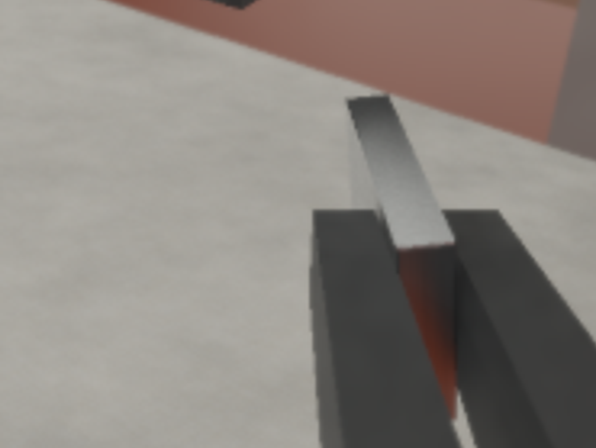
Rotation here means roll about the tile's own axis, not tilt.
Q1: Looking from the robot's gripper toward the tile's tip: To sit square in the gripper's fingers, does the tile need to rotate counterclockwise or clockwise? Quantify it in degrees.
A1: Clockwise, 6 deg
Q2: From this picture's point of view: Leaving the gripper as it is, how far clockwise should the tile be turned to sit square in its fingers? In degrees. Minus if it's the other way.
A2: 6
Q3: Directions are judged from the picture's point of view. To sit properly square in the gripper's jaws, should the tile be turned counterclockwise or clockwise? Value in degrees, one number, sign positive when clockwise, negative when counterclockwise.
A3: 6
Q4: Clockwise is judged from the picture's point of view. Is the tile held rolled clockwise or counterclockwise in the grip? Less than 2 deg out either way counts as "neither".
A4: Counterclockwise
